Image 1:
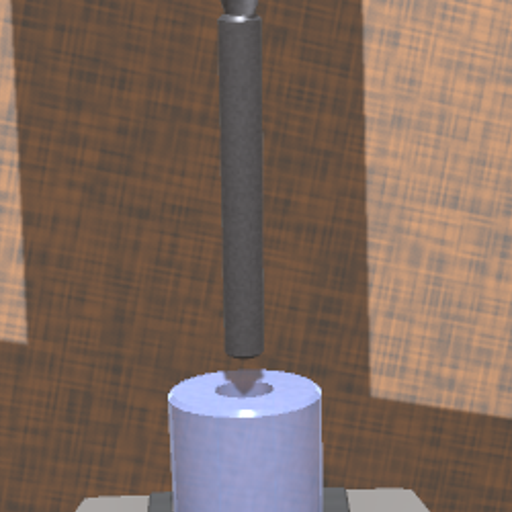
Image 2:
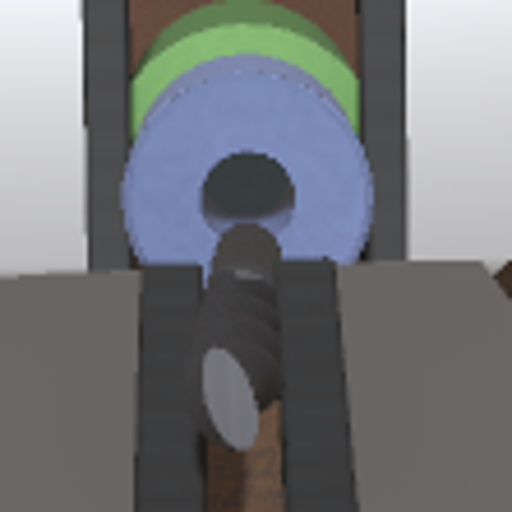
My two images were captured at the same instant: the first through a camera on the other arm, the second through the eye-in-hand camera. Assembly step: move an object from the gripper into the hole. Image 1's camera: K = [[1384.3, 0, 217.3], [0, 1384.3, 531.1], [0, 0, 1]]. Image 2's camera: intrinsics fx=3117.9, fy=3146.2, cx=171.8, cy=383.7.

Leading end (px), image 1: (244, 354)
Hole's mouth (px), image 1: (244, 389)
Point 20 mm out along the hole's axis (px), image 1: (236, 136)
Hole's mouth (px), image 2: (247, 200)
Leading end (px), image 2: (247, 255)
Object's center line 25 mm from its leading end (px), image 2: (241, 301)
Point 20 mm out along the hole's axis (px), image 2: (251, 249)
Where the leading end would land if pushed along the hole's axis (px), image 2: (247, 250)
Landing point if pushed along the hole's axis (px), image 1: (245, 380)
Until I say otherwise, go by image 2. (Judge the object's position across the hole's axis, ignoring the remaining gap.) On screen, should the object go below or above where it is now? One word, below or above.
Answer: above
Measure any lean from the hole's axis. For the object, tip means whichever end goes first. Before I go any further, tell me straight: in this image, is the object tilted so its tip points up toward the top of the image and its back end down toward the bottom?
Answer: No
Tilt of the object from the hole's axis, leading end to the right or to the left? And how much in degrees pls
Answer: 1.0° right
